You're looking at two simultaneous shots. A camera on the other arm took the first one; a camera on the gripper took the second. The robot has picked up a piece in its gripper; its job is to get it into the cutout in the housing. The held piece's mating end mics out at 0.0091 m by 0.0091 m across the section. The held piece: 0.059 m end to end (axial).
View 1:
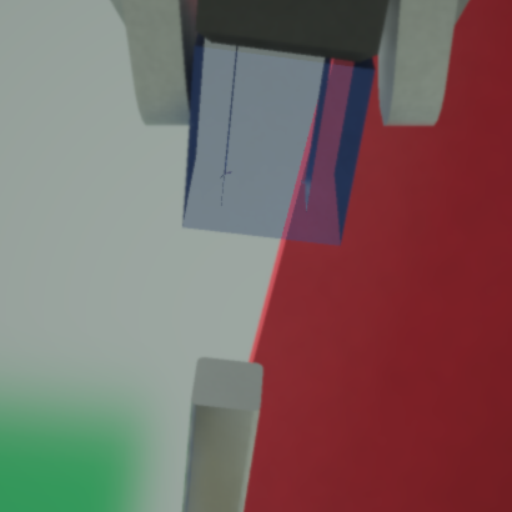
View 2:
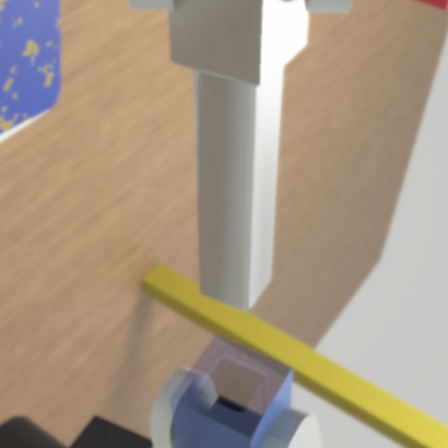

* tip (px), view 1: (228, 383)
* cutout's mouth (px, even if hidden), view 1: (263, 198)
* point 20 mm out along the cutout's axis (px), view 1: (246, 335)
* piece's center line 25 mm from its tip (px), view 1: (214, 498)
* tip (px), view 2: (235, 284)
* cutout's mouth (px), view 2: (232, 382)
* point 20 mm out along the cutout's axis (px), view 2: (228, 313)
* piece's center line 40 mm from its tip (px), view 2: (239, 61)
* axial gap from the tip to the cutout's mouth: 28.2 mm
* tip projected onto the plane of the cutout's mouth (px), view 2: (239, 386)
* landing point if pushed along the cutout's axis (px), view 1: (250, 197)
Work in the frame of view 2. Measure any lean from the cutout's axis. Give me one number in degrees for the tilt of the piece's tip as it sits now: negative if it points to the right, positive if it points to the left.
+2°
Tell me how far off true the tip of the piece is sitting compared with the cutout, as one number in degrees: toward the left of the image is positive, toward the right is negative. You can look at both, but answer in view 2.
2°
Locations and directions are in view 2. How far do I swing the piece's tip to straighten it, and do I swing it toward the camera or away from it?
3°, away from the camera
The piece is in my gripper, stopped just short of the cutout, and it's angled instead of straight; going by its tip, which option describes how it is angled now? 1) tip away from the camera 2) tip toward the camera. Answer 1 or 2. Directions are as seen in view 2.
2
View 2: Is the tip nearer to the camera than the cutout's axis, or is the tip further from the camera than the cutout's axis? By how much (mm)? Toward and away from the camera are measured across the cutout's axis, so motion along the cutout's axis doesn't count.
nearer, 0.9 mm
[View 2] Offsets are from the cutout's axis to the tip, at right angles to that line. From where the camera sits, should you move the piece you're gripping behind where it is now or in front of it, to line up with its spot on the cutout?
Behind
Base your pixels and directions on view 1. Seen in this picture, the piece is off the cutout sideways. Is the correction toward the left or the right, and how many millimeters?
Toward the right, 1.6 mm
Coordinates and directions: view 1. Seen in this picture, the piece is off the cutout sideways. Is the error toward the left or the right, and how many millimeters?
Toward the left, 1.6 mm
